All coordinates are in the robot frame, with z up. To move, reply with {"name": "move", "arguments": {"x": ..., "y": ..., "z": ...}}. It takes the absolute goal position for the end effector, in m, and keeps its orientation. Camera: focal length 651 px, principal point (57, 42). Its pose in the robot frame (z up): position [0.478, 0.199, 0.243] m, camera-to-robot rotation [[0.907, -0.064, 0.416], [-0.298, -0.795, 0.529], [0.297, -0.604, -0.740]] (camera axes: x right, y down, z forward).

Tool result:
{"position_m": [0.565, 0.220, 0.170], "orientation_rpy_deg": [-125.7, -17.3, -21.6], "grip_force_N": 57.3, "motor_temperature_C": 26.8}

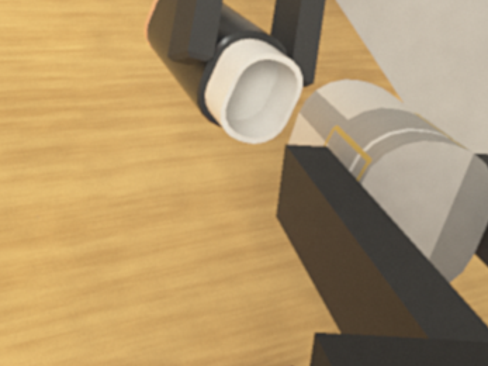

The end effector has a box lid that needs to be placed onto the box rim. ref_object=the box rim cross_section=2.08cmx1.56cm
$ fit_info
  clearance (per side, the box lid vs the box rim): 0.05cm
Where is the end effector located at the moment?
[0.565, 0.220, 0.170]
